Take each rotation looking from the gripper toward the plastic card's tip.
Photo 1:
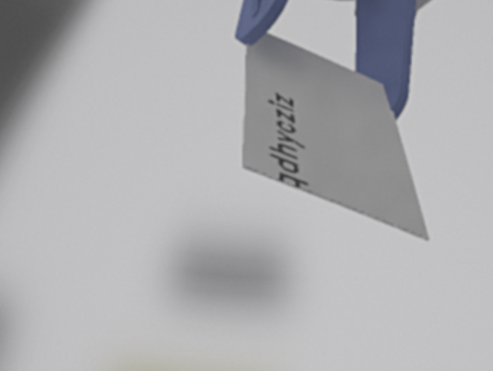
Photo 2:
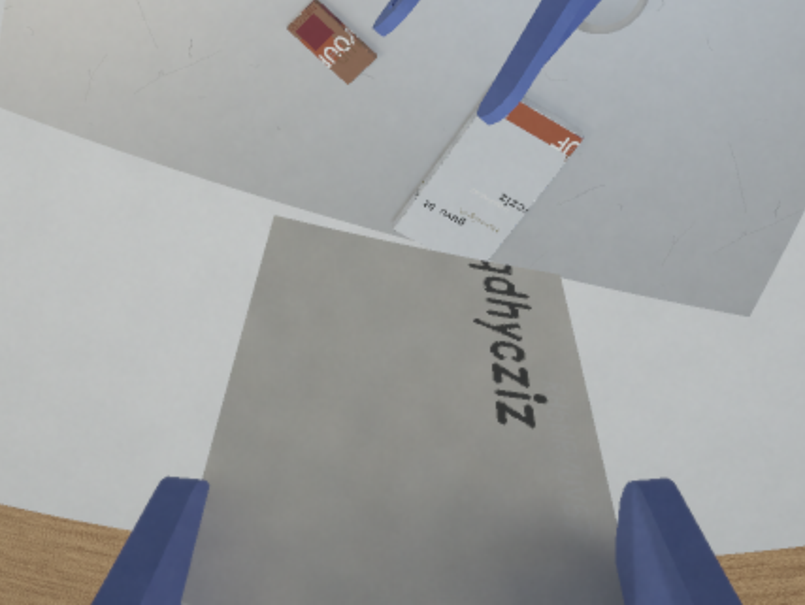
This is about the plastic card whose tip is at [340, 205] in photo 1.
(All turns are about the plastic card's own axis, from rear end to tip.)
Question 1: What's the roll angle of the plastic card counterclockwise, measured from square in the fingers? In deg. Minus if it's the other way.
-14
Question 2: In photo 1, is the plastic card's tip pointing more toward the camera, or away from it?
toward
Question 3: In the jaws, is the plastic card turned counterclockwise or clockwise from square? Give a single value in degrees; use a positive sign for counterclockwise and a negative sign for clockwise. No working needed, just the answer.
-14
